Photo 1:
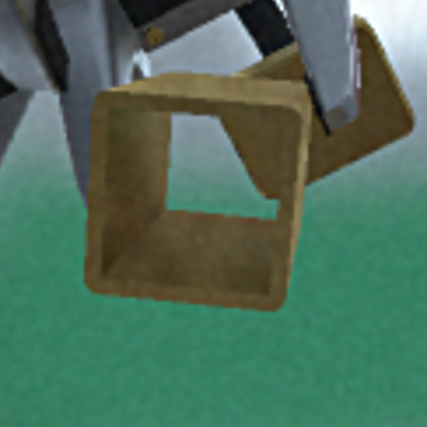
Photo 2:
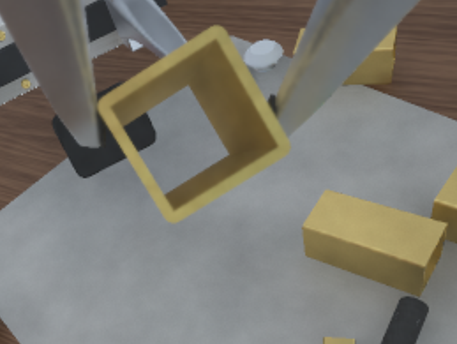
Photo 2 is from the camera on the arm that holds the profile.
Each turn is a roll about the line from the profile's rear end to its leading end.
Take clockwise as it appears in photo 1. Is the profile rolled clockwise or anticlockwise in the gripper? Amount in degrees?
31 deg clockwise
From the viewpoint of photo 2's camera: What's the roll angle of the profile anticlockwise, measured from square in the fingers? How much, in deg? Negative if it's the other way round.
31
